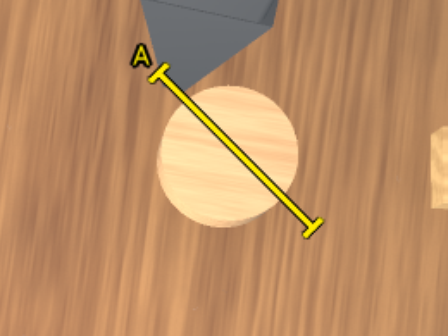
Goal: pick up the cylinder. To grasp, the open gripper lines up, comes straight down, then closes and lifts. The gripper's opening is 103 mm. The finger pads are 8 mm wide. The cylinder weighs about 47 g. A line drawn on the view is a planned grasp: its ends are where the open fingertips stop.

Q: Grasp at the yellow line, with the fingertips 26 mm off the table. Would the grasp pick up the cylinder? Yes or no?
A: No
